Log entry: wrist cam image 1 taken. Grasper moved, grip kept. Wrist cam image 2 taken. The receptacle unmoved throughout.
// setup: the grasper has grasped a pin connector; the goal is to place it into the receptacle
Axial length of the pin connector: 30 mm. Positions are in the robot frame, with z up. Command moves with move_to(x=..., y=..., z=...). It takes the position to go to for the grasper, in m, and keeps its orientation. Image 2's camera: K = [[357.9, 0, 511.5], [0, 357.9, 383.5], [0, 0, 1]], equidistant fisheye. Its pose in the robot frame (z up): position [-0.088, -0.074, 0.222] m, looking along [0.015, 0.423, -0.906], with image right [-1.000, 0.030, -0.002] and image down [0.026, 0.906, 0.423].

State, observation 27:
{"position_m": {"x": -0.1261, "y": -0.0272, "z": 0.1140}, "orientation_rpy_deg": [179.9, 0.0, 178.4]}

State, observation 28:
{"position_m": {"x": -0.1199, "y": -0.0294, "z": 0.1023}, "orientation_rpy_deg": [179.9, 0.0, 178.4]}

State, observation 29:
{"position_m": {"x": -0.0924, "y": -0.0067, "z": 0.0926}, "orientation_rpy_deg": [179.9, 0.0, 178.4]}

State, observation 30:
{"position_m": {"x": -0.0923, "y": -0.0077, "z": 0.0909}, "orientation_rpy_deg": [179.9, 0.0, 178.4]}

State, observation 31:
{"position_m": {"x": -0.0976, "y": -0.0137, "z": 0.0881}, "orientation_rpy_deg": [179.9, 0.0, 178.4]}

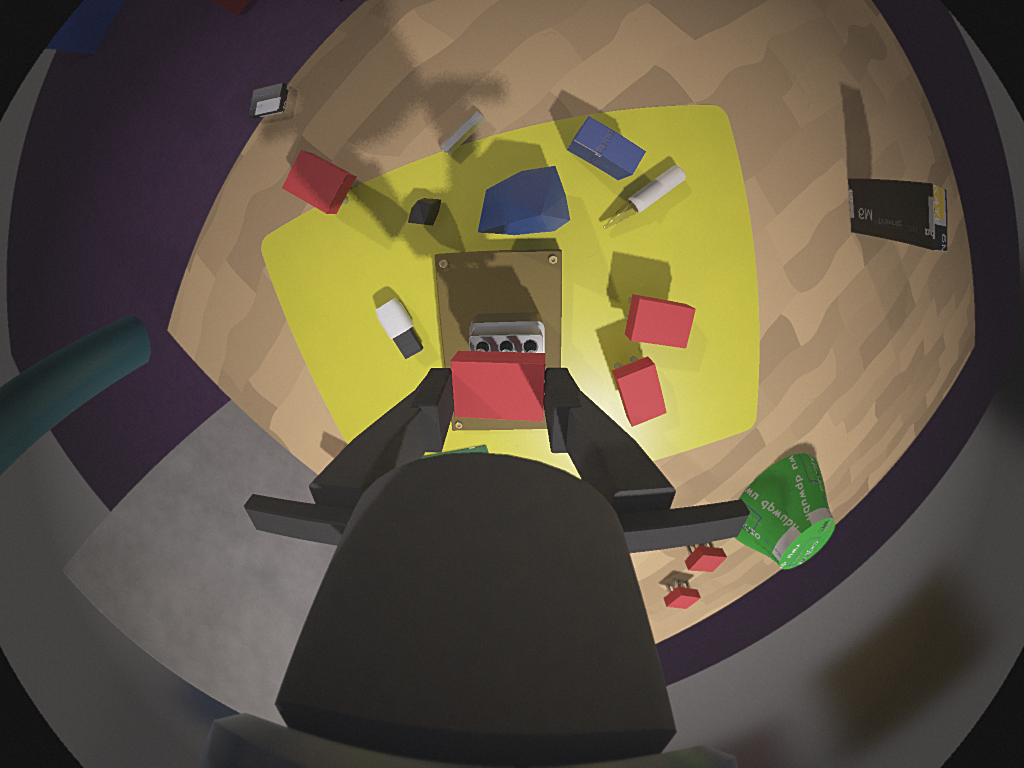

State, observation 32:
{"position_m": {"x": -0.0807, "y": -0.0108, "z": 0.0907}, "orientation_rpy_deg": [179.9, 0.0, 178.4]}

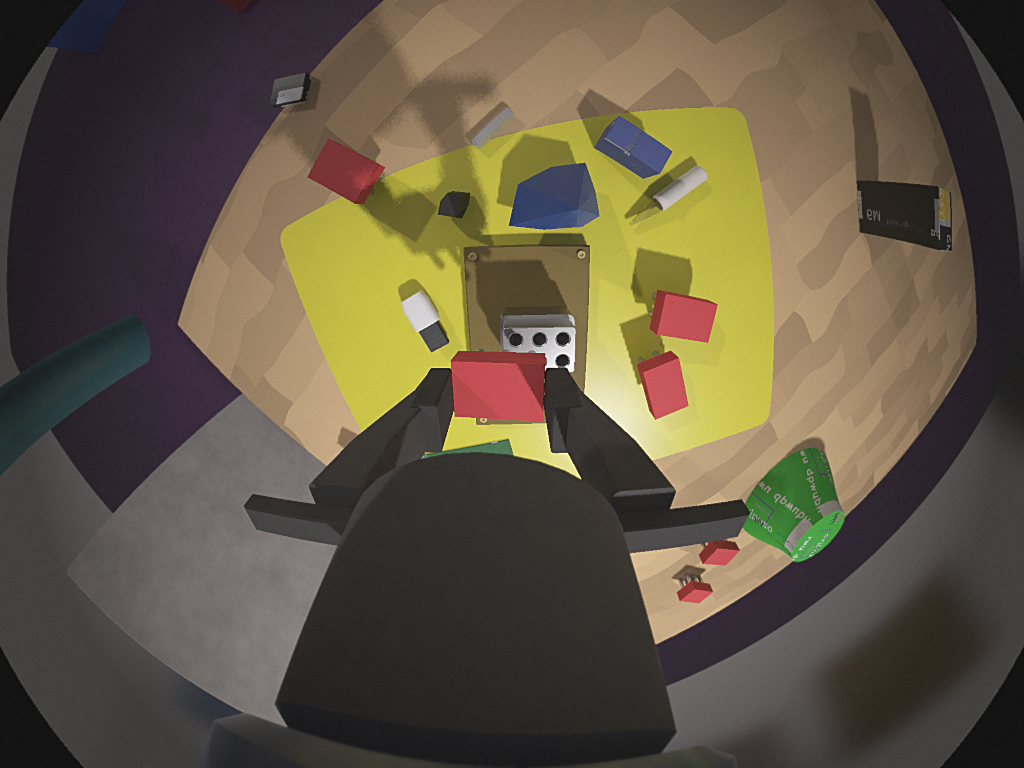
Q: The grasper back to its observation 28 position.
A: move_to(x=-0.1199, y=-0.0294, z=0.1023)
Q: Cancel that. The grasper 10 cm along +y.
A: move_to(x=-0.0807, y=0.0892, z=0.0907)
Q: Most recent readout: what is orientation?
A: [179.9, 0.0, 178.4]
